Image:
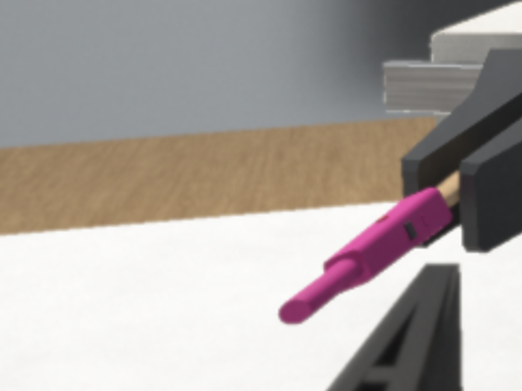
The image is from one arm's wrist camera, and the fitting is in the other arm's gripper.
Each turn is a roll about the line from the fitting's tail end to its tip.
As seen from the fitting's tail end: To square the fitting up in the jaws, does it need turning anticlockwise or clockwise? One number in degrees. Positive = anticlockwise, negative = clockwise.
24
